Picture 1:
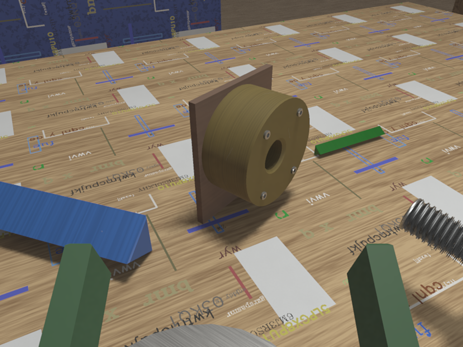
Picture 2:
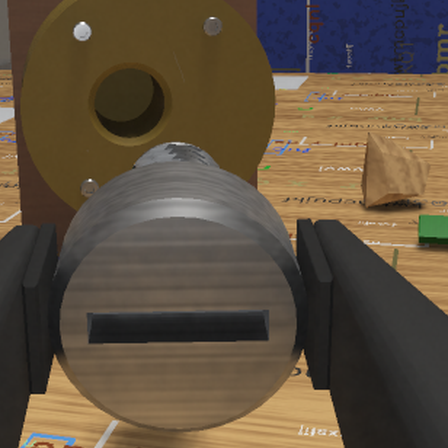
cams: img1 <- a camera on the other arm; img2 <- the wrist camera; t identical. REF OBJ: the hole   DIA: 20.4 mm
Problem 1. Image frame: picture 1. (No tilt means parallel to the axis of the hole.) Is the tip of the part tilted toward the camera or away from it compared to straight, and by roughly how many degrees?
Away from the camera, 3°
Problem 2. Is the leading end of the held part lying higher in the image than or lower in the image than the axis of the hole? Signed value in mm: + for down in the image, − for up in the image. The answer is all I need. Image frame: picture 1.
2
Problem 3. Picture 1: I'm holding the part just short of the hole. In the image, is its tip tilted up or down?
Up
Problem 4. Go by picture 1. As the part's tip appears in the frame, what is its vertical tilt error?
Tip tilted up
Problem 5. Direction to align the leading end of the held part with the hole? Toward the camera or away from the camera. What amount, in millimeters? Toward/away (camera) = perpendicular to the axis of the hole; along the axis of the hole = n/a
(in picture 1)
toward, 2 mm
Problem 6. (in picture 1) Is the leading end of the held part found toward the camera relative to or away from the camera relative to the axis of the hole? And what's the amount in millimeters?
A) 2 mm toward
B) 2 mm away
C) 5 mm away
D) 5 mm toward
B
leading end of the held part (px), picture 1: [409, 213]
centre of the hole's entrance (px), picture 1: [275, 156]
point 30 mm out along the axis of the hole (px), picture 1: [317, 172]
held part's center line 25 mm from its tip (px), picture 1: [456, 240]
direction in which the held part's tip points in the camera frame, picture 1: [-0.68, -0.50, 0.54]
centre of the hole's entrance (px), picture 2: [130, 104]
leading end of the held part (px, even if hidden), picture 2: [175, 186]
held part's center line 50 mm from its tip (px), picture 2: [177, 298]
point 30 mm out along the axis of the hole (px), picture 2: [142, 123]
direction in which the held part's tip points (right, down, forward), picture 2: [0.01, -0.31, 0.95]
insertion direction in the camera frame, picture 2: [-0.13, -0.22, 0.97]
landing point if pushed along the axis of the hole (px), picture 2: [132, 114]
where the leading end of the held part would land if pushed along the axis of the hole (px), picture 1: [276, 159]
